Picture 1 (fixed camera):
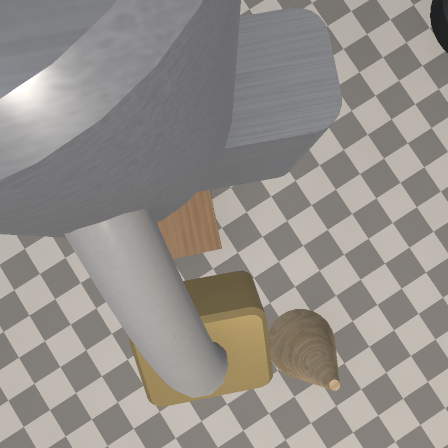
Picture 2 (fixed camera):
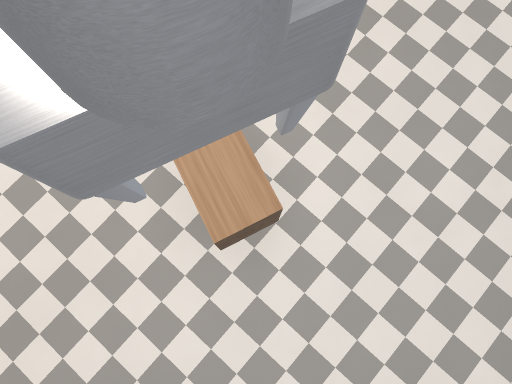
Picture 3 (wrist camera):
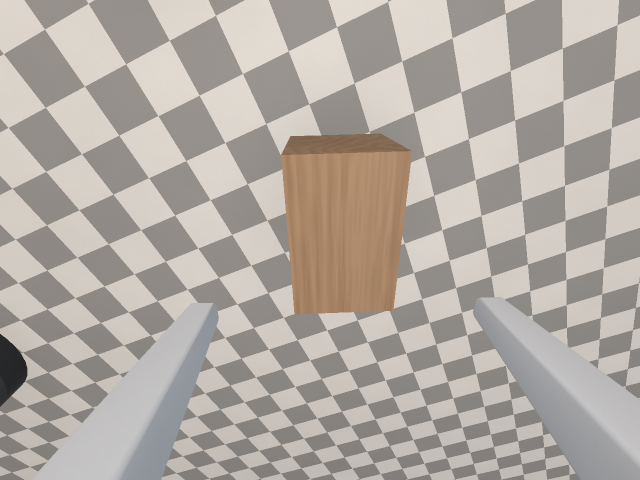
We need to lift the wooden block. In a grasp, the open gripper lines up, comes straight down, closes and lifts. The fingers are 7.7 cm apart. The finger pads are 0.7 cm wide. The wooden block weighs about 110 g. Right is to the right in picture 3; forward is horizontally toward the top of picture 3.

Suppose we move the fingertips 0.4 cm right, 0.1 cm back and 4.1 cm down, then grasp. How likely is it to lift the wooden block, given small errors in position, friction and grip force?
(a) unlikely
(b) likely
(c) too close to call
b

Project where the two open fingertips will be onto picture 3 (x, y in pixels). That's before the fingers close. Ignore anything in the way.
(254, 247) and (433, 245)
